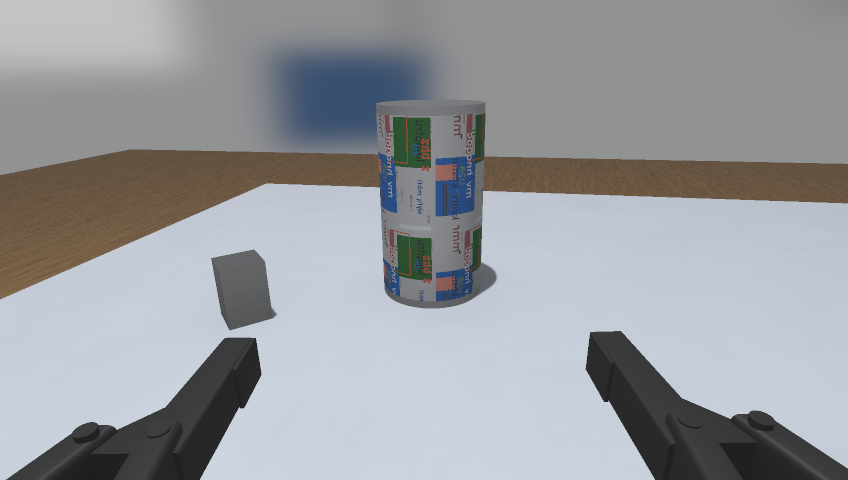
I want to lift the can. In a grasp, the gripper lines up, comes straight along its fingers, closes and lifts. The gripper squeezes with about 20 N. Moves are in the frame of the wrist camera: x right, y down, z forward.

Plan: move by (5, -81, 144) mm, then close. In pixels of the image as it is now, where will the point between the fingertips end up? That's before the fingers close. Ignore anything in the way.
(431, 162)

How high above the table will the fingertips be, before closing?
88 mm

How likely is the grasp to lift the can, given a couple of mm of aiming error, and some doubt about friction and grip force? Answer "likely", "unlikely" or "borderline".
borderline

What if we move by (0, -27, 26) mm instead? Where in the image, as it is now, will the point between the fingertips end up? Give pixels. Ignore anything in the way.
(423, 257)

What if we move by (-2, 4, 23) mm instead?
(416, 349)

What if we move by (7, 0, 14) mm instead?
(445, 342)

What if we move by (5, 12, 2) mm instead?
(438, 389)

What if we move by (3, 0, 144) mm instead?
(429, 295)

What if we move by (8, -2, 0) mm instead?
(451, 345)

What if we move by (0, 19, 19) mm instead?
(423, 396)

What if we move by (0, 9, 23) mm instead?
(423, 362)
